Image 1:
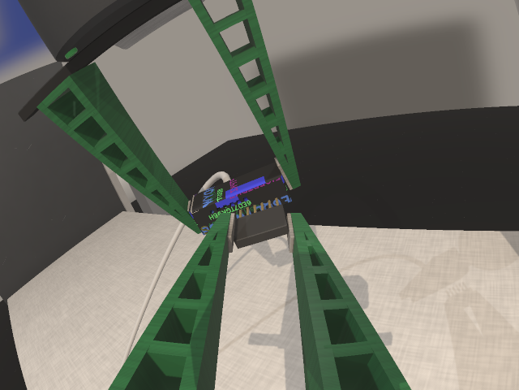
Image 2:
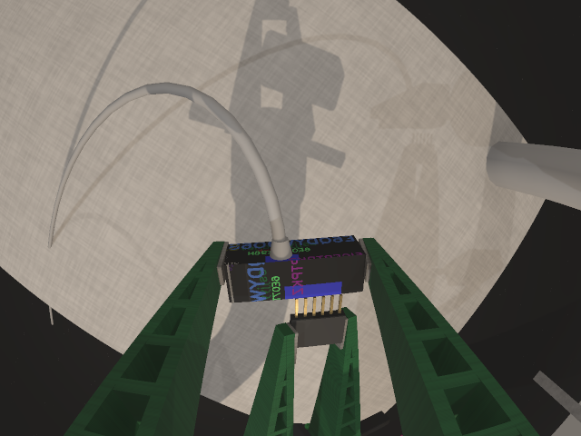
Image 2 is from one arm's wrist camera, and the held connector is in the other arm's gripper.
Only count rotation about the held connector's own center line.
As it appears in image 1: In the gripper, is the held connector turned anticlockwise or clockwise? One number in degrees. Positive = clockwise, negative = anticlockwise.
-19

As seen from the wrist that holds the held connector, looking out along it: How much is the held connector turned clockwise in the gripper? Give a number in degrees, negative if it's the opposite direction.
-19
